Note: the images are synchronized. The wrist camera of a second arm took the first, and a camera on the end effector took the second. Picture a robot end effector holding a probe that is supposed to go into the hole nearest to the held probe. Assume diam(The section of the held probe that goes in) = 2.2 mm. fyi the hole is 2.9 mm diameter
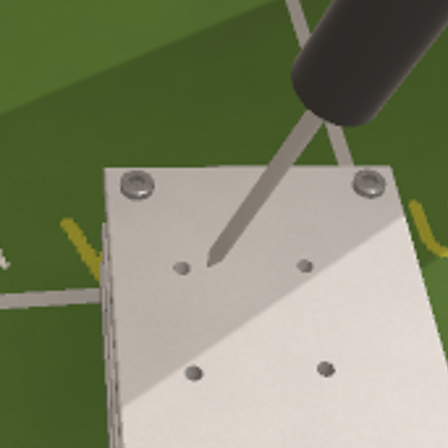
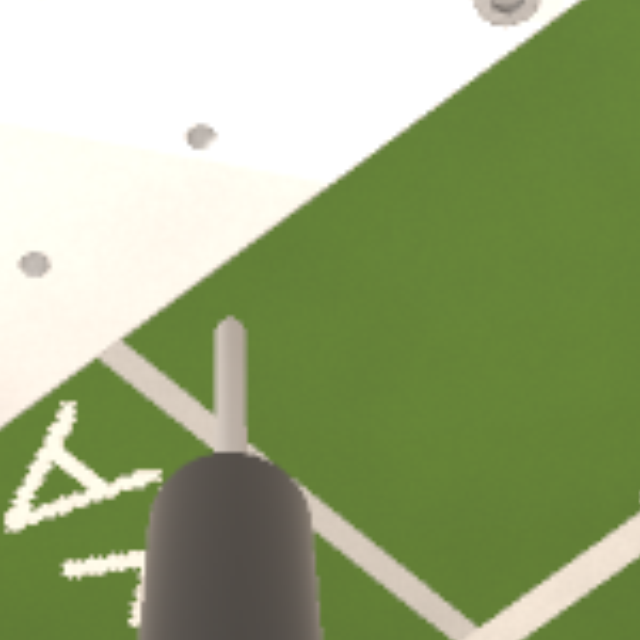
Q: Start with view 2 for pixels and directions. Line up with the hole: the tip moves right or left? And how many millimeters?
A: 2.6 mm left
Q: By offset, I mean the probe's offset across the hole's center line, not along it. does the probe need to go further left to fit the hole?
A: yes
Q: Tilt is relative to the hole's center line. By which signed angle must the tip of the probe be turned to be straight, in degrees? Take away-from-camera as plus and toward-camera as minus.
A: -17°
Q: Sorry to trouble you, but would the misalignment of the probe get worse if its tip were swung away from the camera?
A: Yes
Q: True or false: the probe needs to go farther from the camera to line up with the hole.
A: True
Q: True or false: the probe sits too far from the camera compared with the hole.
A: False
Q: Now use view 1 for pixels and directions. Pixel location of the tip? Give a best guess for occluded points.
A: (208,266)
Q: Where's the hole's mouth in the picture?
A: (193,373)
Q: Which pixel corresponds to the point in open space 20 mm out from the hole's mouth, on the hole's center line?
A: (206,294)
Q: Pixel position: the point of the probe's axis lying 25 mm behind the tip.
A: (279,166)
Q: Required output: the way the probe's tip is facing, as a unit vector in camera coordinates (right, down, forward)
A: [-0.34, 0.47, 0.82]
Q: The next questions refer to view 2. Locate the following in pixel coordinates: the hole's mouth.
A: (201,137)
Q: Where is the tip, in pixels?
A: (230,318)
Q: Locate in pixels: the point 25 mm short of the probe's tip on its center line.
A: (230,435)
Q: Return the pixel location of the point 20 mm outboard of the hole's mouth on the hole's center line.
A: (199,261)
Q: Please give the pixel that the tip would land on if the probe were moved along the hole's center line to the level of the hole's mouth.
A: (230,127)
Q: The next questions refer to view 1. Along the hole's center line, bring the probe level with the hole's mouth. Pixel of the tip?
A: (189,387)
